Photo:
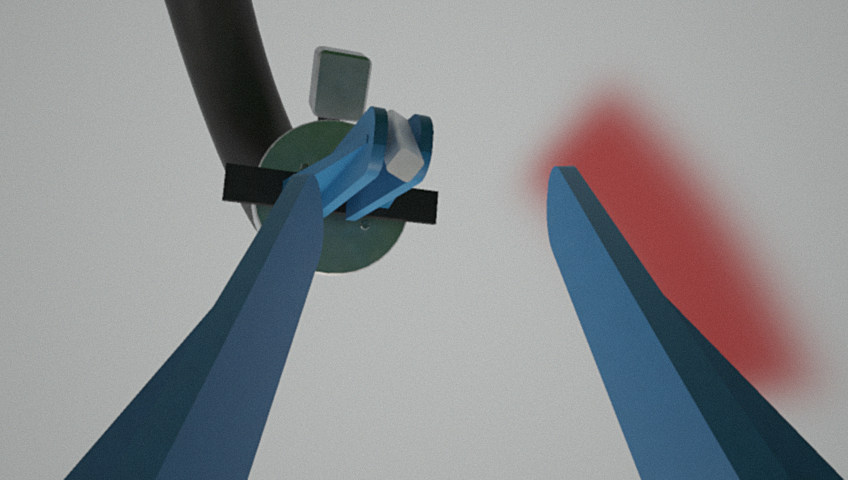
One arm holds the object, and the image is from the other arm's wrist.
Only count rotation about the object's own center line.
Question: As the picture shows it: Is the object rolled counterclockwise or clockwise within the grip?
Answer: Clockwise
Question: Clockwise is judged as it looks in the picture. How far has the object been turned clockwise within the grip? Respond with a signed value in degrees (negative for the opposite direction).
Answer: 24
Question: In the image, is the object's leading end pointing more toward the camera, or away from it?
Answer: Toward
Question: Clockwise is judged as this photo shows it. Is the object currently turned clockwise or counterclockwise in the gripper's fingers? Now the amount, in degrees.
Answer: 24° clockwise
